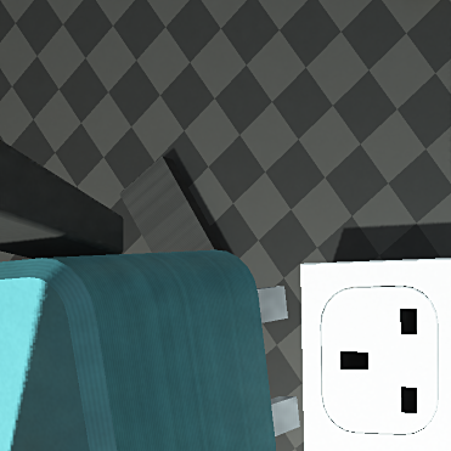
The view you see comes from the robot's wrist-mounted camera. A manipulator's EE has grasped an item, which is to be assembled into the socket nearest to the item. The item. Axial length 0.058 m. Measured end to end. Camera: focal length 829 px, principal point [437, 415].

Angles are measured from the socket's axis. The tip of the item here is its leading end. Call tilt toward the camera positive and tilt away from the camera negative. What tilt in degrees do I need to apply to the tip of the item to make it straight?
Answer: -3.3°

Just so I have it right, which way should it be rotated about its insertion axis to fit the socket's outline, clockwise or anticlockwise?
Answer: Clockwise

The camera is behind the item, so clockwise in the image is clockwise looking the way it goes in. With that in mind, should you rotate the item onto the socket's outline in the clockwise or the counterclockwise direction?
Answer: Rotate it in the clockwise direction.

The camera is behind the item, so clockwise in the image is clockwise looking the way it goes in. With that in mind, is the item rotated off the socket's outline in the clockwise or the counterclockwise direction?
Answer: It's rotated off in the counterclockwise direction.

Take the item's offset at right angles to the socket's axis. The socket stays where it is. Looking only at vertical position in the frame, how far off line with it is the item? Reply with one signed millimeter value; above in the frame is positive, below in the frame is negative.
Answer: +2.6 mm

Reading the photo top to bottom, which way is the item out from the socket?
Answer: Toward the top

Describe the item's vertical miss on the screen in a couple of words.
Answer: Too far up

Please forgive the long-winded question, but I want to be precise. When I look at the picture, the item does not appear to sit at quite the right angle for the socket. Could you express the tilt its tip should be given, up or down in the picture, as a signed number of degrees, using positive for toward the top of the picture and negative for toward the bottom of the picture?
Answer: -6.6°

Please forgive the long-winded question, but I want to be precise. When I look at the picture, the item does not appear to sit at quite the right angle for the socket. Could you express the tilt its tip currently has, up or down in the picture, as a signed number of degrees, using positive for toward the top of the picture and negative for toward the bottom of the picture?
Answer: +6.6°

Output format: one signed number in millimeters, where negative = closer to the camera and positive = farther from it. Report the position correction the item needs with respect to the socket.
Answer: 1.8

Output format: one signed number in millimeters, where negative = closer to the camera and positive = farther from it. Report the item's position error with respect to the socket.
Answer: -1.8
